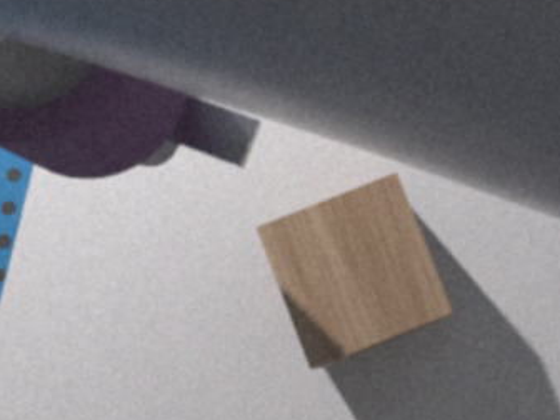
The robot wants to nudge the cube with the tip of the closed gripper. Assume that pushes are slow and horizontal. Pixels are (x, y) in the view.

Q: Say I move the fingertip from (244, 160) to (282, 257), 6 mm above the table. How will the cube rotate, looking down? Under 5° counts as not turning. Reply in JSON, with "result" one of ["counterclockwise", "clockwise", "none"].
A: {"result": "counterclockwise"}
